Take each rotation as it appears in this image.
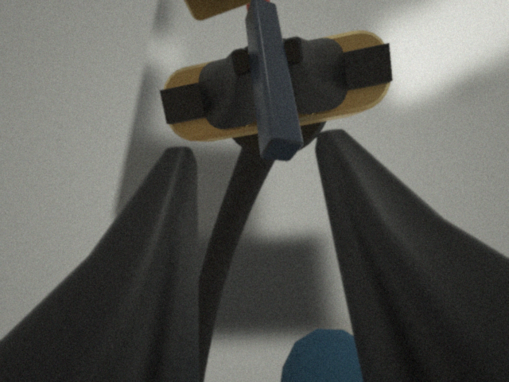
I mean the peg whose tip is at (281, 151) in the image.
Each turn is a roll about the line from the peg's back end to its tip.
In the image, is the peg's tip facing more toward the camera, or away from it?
toward
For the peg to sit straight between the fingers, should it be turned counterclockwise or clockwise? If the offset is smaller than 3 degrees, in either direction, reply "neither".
counterclockwise
